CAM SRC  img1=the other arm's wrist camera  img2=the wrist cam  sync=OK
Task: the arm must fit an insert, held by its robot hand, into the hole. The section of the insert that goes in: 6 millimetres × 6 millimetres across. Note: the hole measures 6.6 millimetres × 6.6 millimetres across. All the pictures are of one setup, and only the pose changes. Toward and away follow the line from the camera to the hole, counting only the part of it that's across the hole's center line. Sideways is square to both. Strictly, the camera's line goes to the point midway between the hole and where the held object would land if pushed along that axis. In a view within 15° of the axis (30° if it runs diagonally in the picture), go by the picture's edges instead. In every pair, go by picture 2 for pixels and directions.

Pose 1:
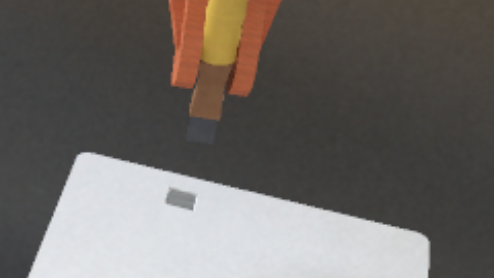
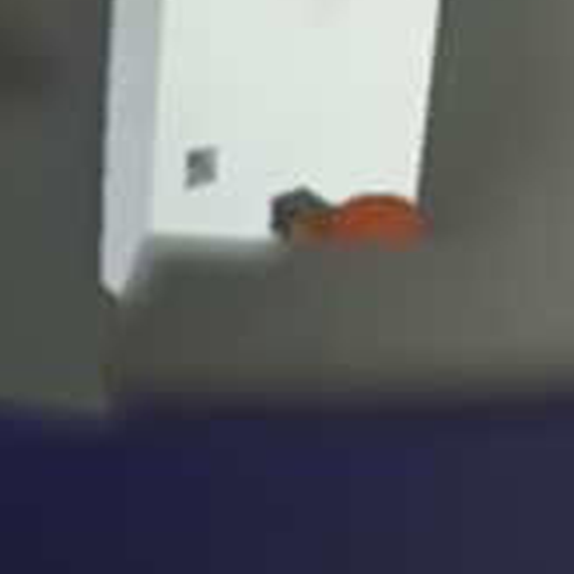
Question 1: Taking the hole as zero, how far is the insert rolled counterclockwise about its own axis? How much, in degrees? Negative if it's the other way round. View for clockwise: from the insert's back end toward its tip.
3

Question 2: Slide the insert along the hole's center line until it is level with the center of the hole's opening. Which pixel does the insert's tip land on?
[203, 165]

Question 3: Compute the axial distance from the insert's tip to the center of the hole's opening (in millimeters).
17.9 mm

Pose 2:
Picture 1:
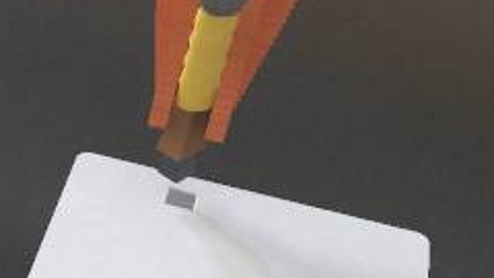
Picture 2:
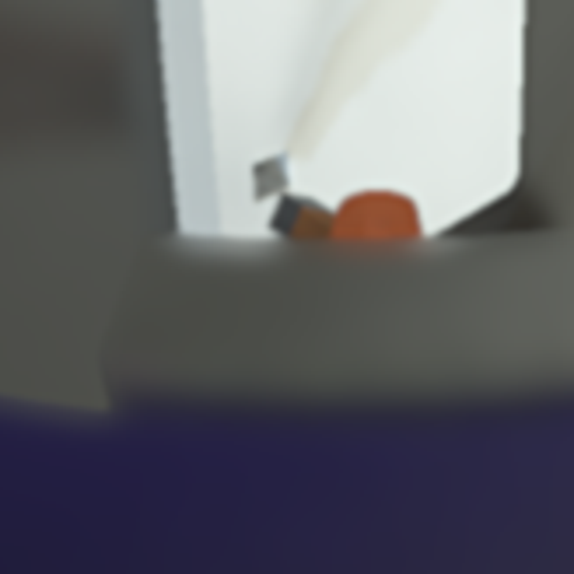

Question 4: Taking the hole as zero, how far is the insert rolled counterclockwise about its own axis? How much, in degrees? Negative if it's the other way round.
-30

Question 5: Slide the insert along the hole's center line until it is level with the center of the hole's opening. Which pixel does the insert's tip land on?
[265, 197]

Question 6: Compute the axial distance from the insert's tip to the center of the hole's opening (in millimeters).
5.4 mm

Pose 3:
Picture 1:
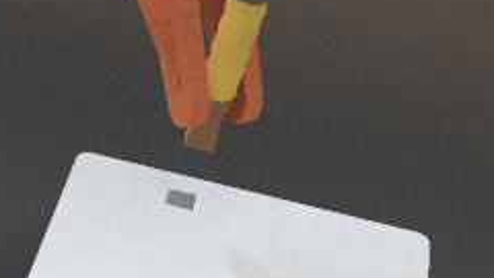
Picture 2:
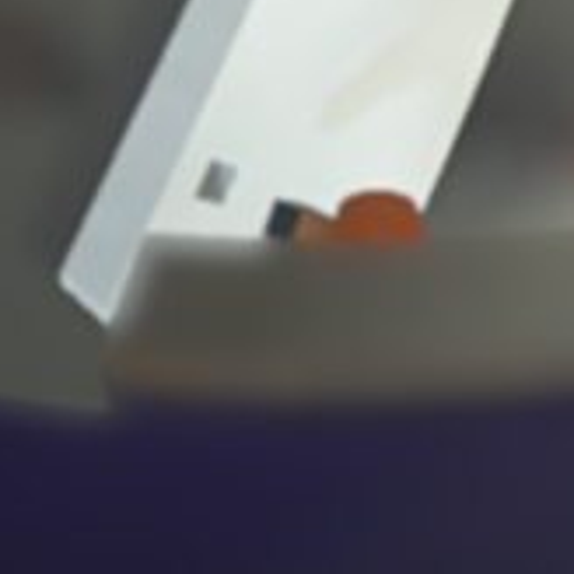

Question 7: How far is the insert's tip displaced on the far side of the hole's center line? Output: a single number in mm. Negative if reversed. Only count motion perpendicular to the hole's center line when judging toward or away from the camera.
1.8

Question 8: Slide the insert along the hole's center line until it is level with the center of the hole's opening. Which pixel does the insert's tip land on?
[226, 185]

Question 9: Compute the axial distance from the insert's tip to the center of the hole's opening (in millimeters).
11.8 mm

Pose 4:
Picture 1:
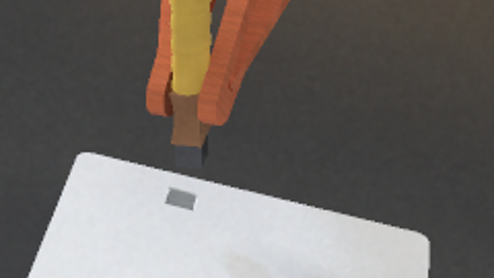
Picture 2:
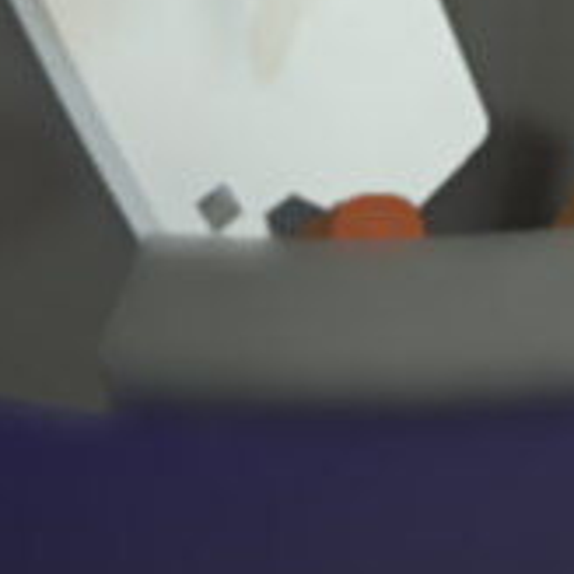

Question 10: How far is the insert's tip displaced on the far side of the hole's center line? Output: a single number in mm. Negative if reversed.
1.2

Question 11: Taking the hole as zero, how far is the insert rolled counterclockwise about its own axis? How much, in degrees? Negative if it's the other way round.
-6

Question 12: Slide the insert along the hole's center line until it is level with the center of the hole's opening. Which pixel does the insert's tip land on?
[229, 201]

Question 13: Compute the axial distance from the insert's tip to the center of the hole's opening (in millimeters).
12.3 mm

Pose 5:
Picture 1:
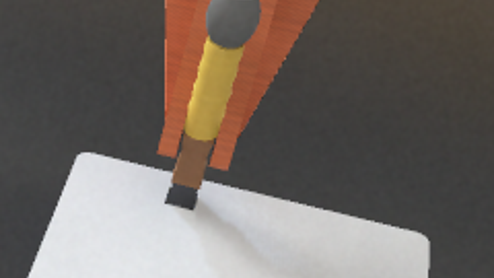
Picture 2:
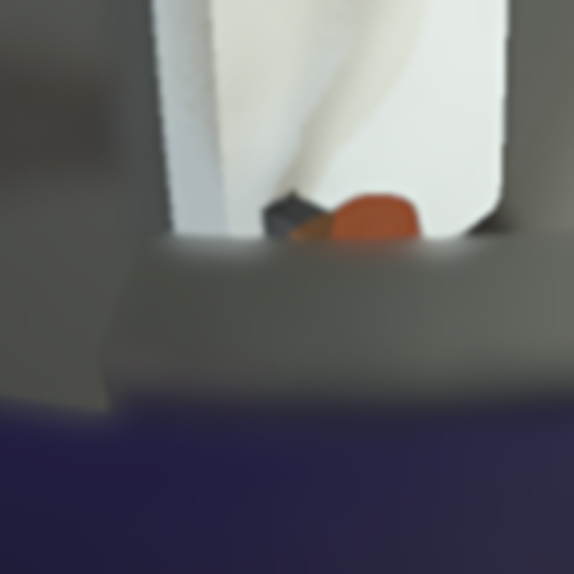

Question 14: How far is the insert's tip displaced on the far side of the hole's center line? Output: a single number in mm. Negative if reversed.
0.0

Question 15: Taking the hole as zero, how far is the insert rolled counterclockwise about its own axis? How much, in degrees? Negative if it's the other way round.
0

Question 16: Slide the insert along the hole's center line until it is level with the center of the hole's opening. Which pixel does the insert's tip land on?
[279, 217]

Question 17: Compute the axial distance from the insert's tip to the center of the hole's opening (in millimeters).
0.1 mm
